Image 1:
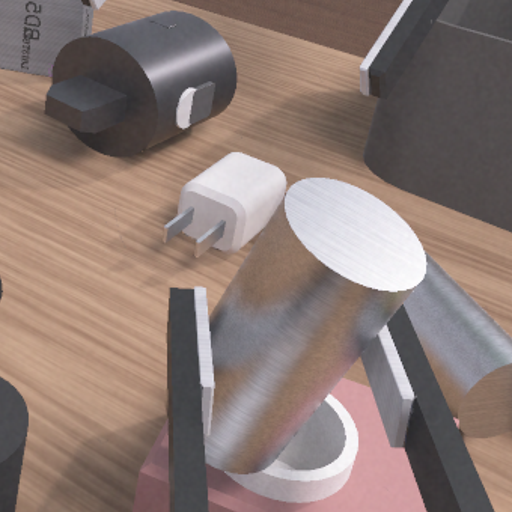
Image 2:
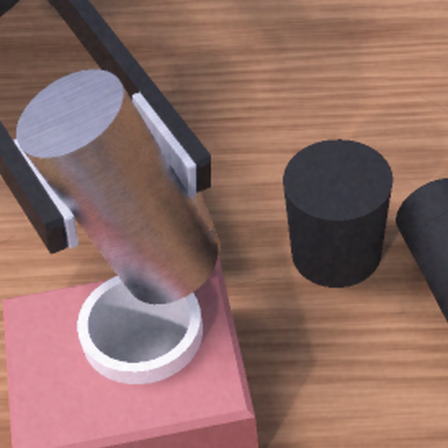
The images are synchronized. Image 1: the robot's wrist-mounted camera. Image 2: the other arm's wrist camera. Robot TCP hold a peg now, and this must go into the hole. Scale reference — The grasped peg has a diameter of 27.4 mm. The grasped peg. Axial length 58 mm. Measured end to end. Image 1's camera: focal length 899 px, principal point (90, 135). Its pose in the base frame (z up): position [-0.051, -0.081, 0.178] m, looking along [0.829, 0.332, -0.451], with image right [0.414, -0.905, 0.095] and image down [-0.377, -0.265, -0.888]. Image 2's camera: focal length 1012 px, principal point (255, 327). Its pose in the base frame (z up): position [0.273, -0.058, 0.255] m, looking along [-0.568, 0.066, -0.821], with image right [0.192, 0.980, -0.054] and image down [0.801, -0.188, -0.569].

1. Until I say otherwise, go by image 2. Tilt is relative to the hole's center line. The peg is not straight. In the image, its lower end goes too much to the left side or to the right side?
right

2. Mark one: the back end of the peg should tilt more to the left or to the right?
right

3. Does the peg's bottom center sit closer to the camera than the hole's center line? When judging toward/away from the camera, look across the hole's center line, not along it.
No

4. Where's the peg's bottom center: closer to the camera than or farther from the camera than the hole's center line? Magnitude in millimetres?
Farther, 11.4 mm

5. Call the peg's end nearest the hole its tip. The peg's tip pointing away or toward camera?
toward

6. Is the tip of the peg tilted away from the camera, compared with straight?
No
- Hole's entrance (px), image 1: (283, 422)
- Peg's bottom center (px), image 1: (224, 415)
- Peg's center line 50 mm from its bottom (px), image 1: (334, 260)
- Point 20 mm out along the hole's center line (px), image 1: (301, 352)
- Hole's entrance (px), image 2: (139, 319)
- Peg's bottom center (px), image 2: (171, 263)
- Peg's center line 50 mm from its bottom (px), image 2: (85, 135)
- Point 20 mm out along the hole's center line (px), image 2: (127, 274)
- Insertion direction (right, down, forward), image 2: [0.05, 0.57, 0.82]
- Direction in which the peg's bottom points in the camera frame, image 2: [0.34, 0.55, 0.76]
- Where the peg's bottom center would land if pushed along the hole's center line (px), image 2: (174, 277)
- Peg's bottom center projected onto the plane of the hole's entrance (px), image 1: (219, 437)
